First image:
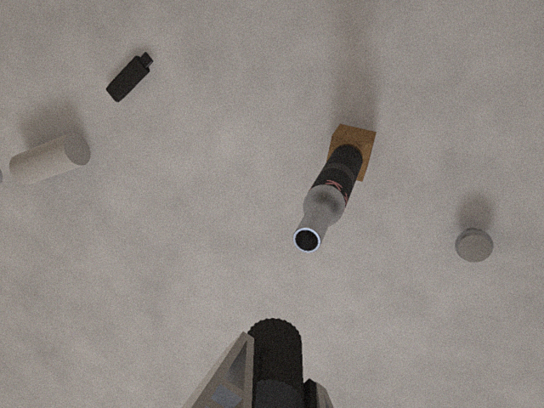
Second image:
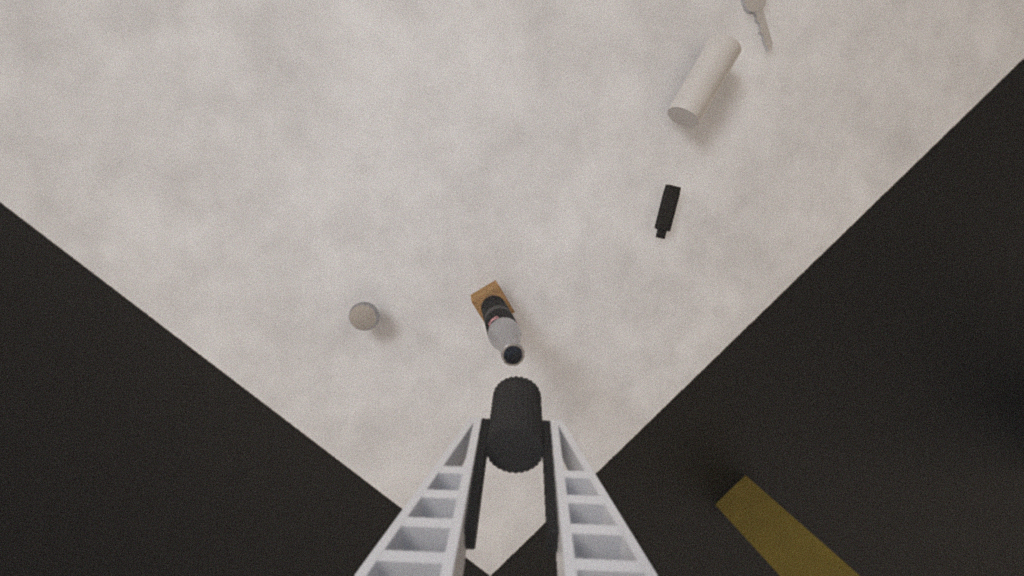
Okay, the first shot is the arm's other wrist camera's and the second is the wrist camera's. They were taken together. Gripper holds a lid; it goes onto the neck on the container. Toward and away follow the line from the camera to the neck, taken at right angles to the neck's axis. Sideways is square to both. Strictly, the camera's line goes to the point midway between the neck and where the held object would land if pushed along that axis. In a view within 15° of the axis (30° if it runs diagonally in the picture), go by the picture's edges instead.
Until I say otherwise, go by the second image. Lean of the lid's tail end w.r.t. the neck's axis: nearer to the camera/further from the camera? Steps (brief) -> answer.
Leading end at (517, 396)
20 mm back along its center line: (515, 439)
If it were straight, that would be at (527, 427)
The difference has a component of 8.2 px further from the camera
At about 3.17 px/mm, that's 8.2 / 3.17 = 2.6 mm
Its tail end leans asin(2.6 / 20) = 7° that way, so its leading end points nearer to the camera
Answer: Further
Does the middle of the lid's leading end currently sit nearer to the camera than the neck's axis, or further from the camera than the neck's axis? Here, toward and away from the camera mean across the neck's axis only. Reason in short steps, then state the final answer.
The second image: leading end at (517, 396), neck at (513, 355)
The first image: leading end at (273, 341), neck at (306, 240)
Let g be the gap along the axis, d the offset away from the second image's camera, and s the offset to the right in the second image
s ≈ -4.3 mm
In the second image it looks 13.2 mm out along the axis: 0.35 g + 0.93 d + 0.03 s = 13.2
In the first image it looks 30.2 mm out along the axis: 0.5 g - 0.86 d + 0.03 s = 30.2
Solving: g = 51.8 mm, d = -5.2 mm
Answer: Nearer
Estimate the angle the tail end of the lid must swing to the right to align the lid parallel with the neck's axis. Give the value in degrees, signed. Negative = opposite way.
+13
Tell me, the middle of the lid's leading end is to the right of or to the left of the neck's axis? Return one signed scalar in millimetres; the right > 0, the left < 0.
-4.3
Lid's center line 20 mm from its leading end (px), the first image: (270, 393)
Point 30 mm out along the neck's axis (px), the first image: (285, 282)
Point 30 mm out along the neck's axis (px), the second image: (523, 380)
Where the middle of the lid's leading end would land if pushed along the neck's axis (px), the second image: (500, 348)
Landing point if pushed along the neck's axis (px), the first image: (311, 255)
